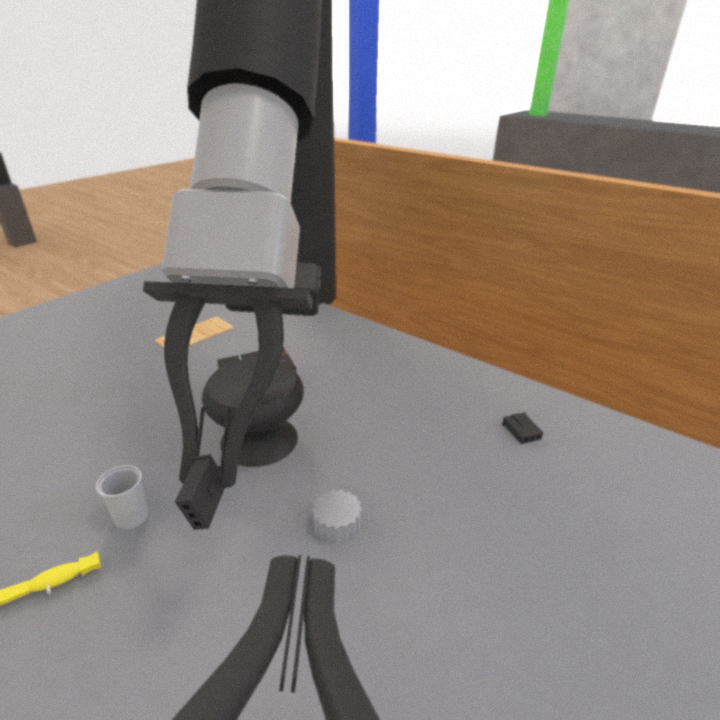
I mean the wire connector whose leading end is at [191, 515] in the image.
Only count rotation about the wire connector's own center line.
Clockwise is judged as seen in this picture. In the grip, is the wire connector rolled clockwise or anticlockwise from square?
anticlockwise
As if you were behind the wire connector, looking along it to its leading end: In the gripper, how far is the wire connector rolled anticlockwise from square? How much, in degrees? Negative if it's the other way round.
-15.3
